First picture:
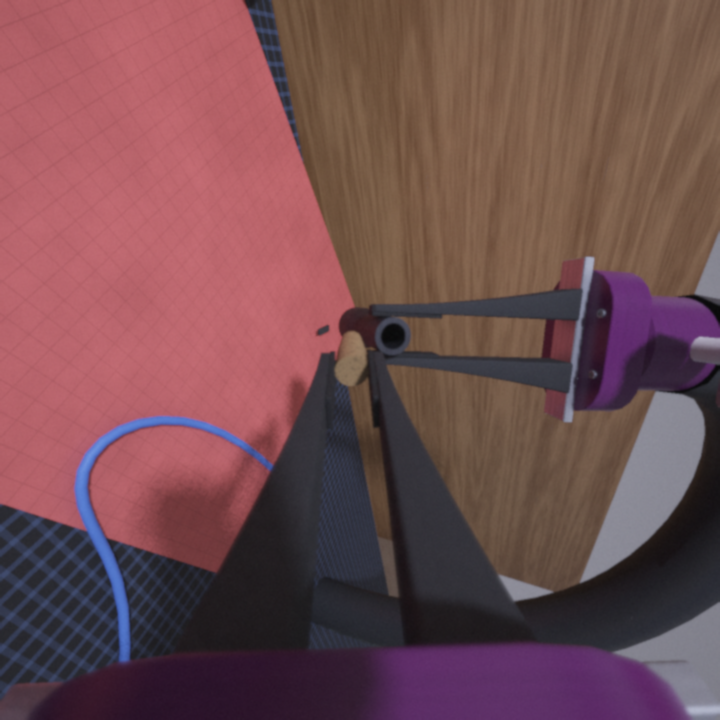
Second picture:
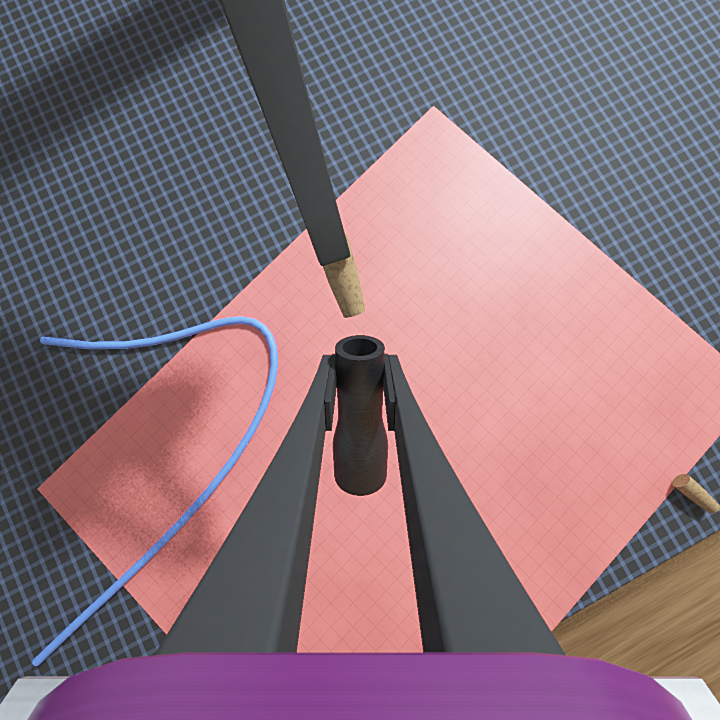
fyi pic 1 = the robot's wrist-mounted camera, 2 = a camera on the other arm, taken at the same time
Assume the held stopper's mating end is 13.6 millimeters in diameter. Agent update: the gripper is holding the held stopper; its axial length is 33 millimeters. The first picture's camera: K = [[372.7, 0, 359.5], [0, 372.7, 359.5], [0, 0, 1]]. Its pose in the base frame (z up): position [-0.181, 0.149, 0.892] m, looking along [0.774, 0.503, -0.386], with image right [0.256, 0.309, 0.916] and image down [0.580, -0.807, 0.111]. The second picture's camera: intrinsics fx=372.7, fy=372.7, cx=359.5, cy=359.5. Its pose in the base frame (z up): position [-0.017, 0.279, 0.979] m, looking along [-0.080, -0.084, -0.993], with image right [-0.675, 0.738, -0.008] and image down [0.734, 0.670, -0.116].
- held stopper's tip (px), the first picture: (351,340)
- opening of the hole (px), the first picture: (393,336)
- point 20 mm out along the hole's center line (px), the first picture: (408,340)
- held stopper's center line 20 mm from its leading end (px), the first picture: (351,357)
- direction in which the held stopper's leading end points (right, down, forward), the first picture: [-0.03, -0.43, 0.90]
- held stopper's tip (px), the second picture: (354,313)
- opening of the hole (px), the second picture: (359,346)
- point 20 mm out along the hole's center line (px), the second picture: (359,300)
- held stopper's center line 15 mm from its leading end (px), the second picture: (344,281)
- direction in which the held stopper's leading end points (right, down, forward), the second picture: [0.29, 0.90, 0.32]
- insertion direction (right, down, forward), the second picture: [0.00, 0.84, 0.53]
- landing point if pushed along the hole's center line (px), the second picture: (354,320)
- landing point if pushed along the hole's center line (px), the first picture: (349,339)
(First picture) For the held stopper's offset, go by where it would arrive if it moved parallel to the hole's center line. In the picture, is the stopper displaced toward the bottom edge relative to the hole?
Yes
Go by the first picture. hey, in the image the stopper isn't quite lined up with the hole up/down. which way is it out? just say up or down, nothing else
down
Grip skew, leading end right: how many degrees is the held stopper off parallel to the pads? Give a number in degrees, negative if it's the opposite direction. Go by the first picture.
0
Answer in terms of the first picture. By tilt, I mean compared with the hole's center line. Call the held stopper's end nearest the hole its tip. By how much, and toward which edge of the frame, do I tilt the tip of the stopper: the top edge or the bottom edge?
20° toward the bottom edge
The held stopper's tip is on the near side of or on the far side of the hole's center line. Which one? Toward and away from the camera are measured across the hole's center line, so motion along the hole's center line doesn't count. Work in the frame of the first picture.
near side
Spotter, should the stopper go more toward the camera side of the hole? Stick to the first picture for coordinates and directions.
No
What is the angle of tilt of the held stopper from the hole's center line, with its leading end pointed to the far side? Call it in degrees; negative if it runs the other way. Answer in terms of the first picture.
7
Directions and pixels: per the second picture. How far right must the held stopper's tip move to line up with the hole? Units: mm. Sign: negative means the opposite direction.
2
